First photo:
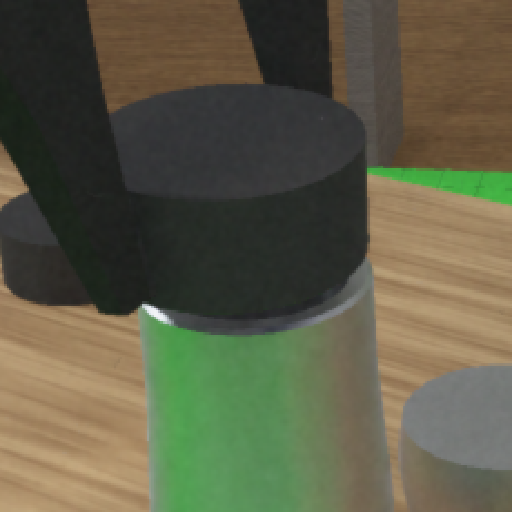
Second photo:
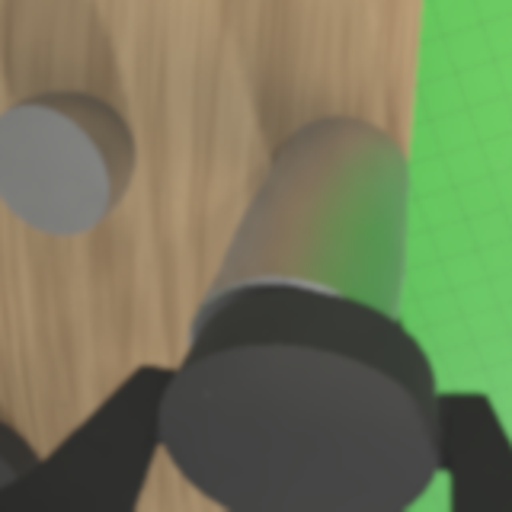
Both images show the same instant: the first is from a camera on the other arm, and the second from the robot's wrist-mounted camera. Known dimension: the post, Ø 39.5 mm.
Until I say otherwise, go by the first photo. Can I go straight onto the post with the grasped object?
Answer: No. Shift the grasped object 3.4 mm to the right and 4.1 mm away from the viewer. Then push it straight on.

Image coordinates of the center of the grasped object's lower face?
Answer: (230, 247)

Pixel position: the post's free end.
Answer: (253, 274)

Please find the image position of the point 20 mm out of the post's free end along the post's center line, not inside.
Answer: (244, 163)

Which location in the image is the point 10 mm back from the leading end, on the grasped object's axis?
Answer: (227, 191)

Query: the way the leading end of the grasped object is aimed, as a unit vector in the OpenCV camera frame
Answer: [0.06, 0.90, 0.43]

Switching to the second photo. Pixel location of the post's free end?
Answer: (287, 361)

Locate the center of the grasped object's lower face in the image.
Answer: (310, 386)

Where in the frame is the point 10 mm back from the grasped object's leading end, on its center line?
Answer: (303, 416)

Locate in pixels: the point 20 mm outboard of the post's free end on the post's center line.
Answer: (268, 422)

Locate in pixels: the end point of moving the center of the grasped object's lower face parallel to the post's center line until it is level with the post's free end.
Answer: (315, 365)

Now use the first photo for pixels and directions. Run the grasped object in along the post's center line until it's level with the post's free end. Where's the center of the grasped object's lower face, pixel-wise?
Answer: (234, 286)

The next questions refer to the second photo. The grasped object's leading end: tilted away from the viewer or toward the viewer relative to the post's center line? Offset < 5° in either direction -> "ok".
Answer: ok

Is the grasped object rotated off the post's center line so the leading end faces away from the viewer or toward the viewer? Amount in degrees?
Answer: 2° away
